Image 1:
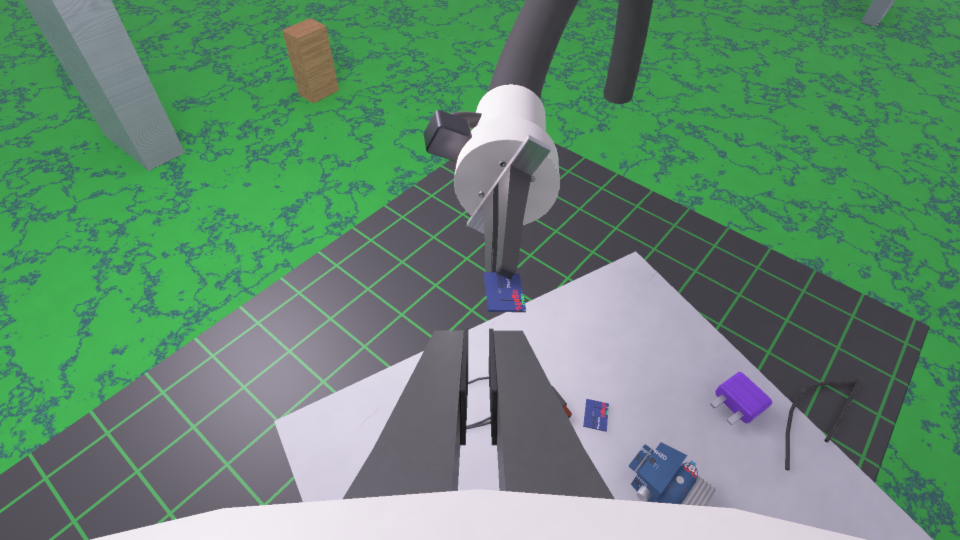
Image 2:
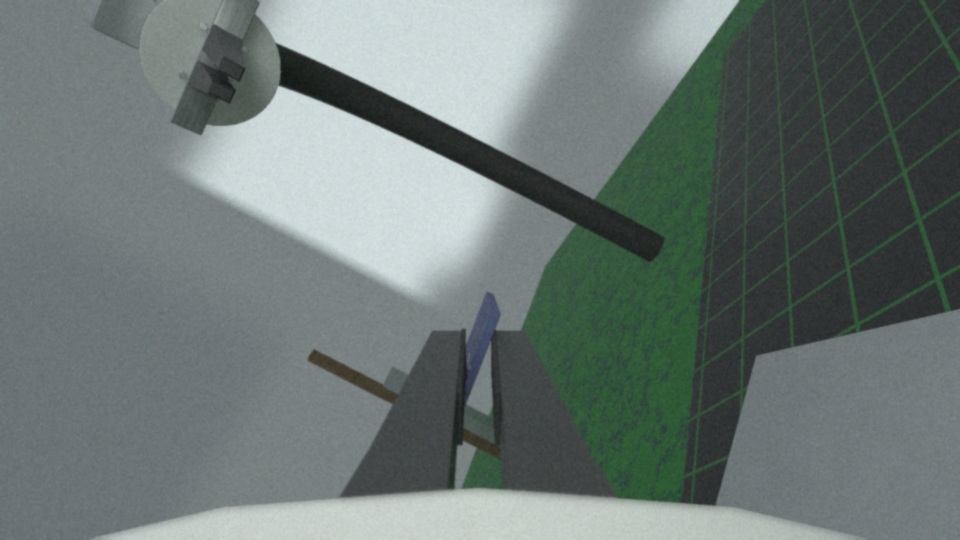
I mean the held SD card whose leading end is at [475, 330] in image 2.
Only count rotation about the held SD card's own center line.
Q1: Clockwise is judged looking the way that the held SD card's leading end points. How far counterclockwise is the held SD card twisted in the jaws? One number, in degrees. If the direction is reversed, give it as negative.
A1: -21
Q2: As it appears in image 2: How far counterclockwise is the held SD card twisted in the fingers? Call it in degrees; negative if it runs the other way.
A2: -21
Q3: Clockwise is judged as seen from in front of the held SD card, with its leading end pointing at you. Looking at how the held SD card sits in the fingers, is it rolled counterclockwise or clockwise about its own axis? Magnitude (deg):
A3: Counterclockwise, 21°
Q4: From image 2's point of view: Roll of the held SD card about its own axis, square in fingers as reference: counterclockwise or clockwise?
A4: Clockwise
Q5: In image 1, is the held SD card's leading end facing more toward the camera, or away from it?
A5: Toward
